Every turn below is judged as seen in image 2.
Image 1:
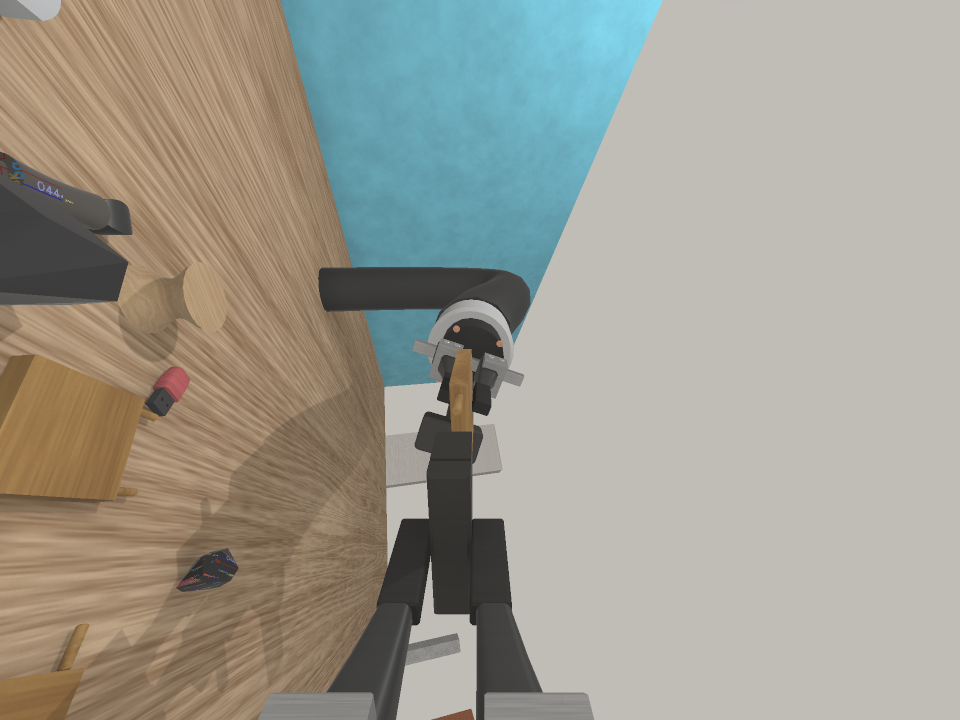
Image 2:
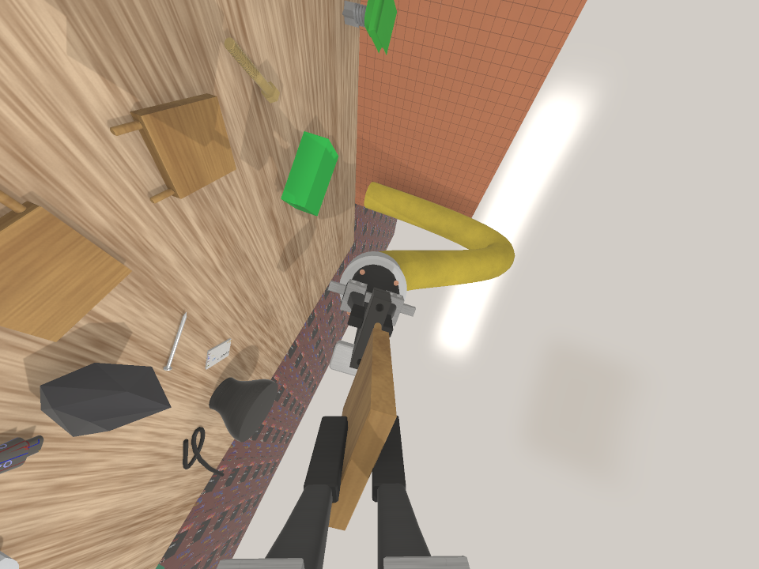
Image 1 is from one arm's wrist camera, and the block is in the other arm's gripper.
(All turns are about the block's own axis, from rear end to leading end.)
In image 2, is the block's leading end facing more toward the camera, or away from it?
Away

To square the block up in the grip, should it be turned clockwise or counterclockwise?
Counterclockwise

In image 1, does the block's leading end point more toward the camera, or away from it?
Toward

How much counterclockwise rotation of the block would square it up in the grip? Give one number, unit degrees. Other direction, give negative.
+20
